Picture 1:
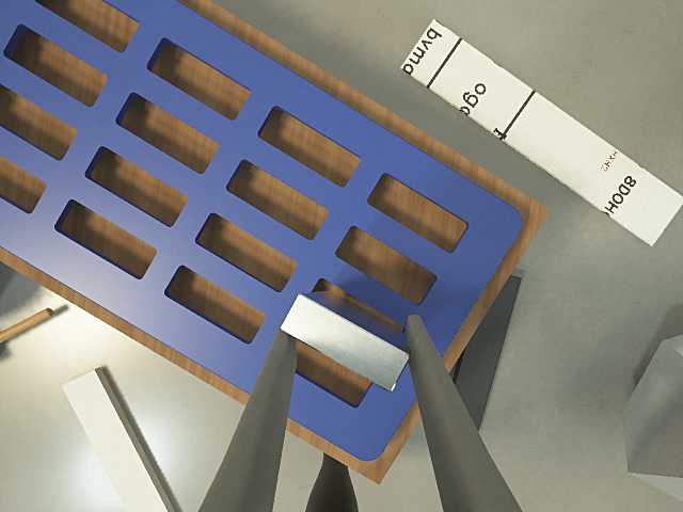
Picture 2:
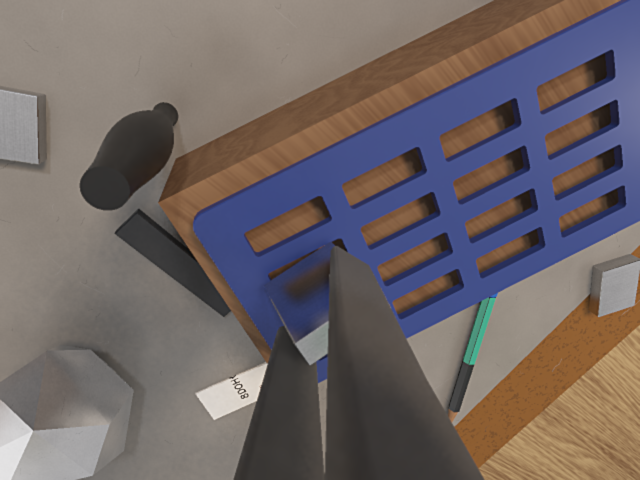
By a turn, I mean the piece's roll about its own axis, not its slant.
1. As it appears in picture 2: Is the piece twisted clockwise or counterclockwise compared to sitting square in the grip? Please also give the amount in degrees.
clockwise, 31°
